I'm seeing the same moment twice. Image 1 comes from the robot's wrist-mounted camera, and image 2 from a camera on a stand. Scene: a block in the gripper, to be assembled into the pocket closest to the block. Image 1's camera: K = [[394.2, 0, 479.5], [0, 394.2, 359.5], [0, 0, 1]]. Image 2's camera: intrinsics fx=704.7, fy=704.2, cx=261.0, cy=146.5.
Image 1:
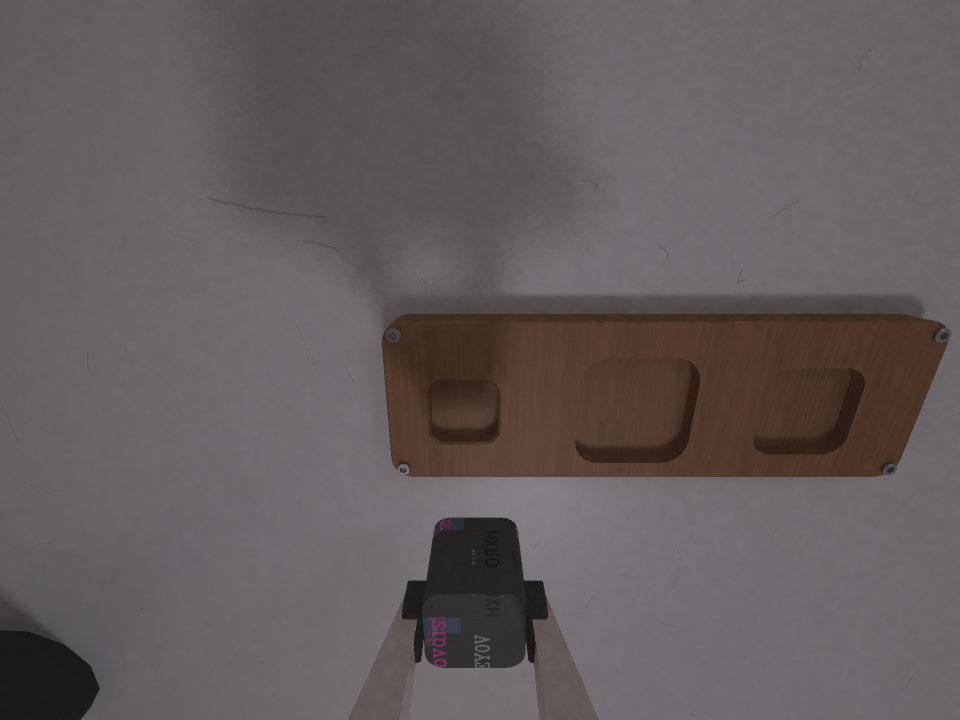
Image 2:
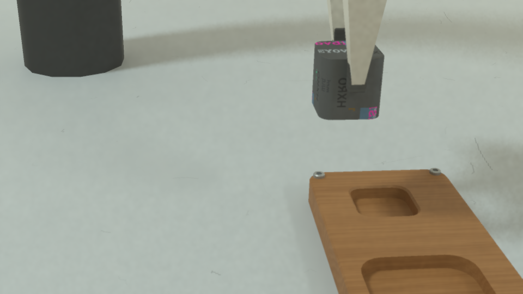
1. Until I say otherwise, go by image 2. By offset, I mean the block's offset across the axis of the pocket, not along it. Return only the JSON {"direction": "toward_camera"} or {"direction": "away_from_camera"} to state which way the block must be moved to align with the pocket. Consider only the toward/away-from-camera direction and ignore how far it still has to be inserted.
{"direction": "away_from_camera"}
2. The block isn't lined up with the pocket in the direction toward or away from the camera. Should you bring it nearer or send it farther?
Farther
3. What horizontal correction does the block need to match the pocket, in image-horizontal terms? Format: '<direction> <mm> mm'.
right 22 mm
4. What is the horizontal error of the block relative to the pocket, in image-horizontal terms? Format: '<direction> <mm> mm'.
left 22 mm
